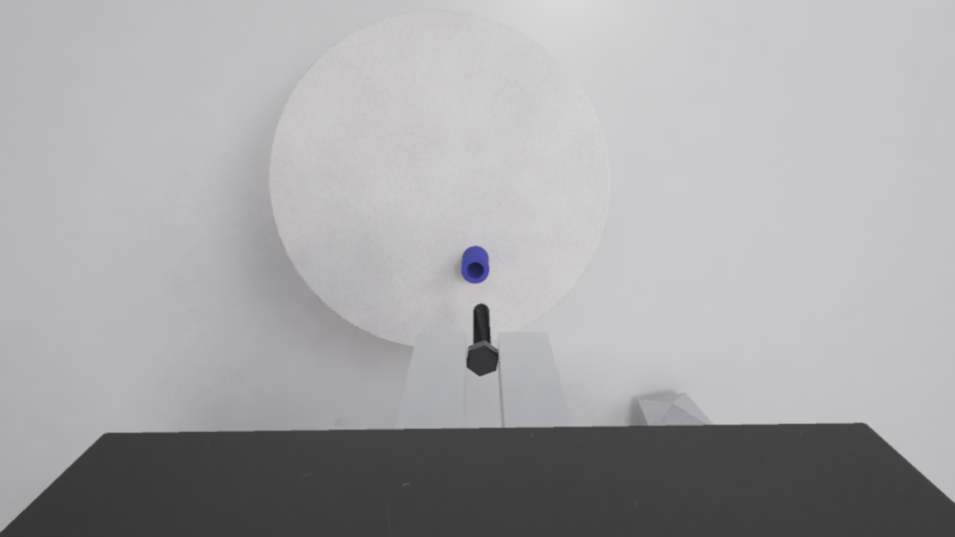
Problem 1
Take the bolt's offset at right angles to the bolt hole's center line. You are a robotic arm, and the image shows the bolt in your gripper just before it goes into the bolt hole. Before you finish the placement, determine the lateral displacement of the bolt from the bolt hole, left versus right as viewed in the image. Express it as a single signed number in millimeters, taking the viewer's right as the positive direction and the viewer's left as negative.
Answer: +1.6 mm
